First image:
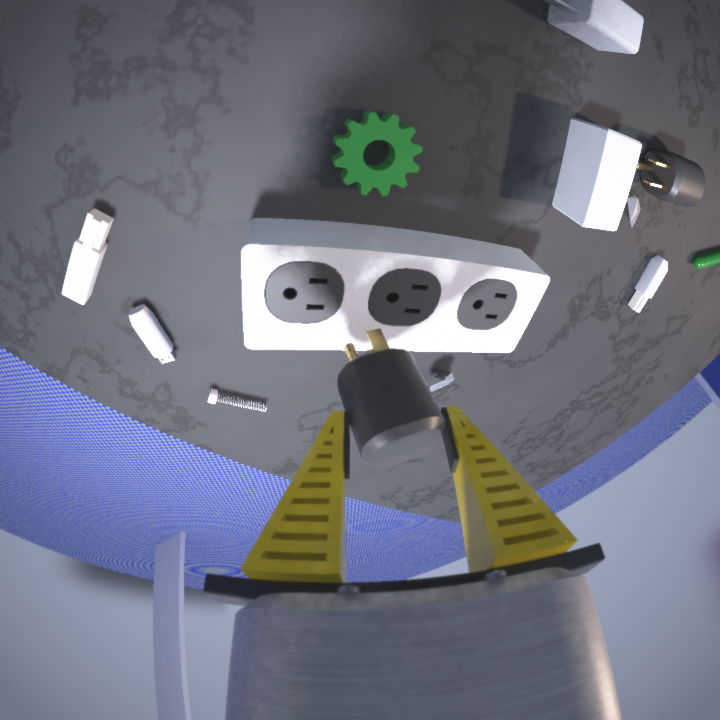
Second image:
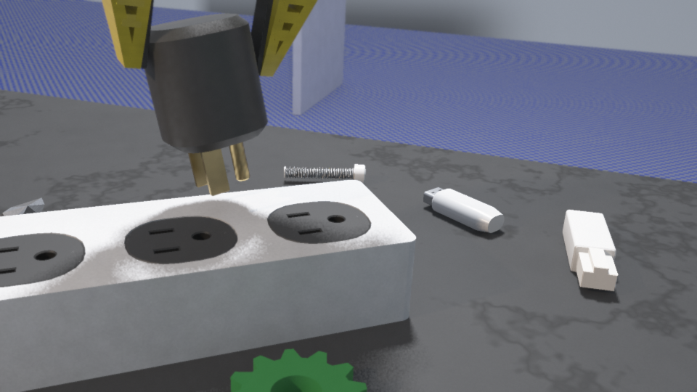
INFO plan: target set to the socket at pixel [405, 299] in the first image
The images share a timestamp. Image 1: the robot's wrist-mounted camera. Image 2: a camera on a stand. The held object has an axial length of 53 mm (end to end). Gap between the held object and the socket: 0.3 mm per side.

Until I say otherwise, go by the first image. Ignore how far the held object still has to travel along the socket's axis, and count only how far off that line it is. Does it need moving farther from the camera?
No.
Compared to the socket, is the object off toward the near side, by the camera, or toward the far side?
Toward the far side, 8.1 mm.
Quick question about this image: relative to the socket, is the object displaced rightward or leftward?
It's displaced leftward.
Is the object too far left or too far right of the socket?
left
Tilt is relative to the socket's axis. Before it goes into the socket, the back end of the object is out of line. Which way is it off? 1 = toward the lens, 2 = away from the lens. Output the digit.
2
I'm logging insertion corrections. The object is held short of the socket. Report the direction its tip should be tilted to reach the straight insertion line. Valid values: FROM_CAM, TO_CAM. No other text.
FROM_CAM
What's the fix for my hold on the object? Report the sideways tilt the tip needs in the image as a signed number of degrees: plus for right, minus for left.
5.2°
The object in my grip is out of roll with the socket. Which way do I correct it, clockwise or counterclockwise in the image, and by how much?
Clockwise, by 12.0°.
